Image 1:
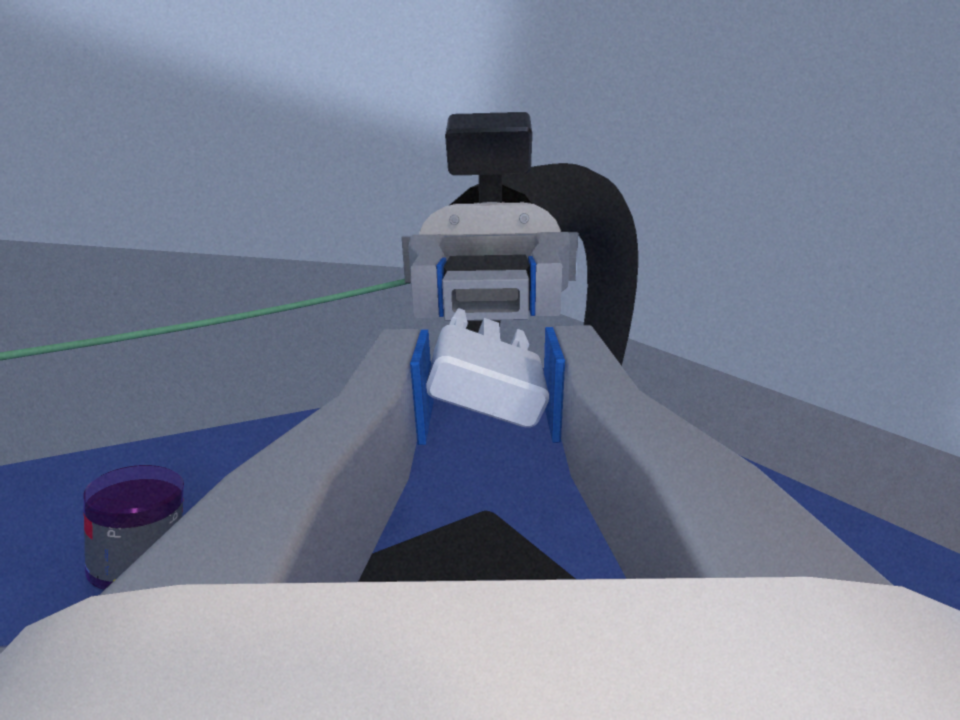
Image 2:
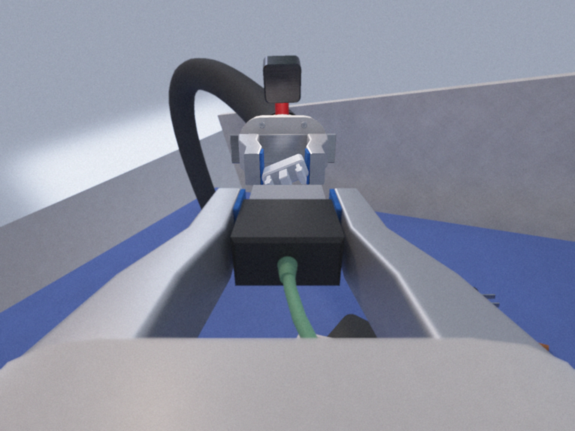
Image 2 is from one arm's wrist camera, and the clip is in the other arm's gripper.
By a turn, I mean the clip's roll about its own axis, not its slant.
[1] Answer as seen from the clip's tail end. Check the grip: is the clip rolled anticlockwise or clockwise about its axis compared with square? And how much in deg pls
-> 21.6° clockwise
